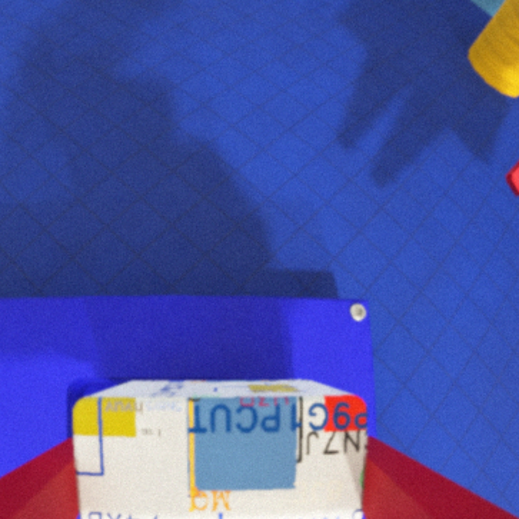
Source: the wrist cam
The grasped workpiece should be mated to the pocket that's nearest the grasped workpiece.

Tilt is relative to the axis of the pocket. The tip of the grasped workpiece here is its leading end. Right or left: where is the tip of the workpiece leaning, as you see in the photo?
right
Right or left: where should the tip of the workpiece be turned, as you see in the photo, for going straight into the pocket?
left
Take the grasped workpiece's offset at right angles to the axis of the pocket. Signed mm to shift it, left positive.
18.8 mm
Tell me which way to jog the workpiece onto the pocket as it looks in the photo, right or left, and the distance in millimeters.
Left, 18.8 millimeters
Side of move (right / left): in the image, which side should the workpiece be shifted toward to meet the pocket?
Left
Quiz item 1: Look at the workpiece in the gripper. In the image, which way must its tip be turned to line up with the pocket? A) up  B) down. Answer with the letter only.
B
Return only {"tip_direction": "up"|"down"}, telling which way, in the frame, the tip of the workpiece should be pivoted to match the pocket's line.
{"tip_direction": "down"}
